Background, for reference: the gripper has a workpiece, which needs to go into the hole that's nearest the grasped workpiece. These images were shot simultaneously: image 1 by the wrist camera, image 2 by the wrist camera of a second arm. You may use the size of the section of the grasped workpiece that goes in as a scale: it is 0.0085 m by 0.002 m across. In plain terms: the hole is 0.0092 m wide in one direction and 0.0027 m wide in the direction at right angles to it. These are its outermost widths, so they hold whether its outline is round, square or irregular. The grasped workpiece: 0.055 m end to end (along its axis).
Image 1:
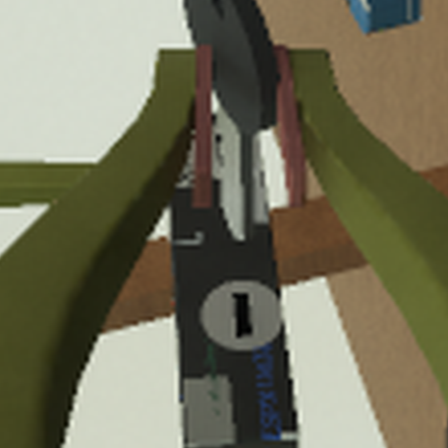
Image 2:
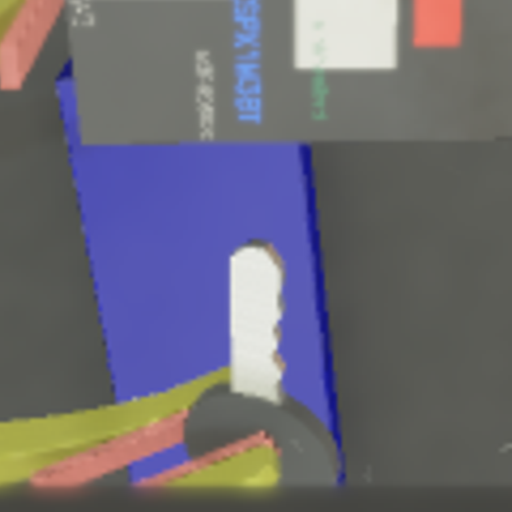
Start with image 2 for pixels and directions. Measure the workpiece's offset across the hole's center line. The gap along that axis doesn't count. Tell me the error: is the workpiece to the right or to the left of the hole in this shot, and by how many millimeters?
To the left, 2.5 millimeters

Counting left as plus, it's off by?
2.5 mm

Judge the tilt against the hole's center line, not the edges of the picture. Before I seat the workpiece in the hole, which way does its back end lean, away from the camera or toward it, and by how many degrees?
Toward the camera, by 2 degrees.
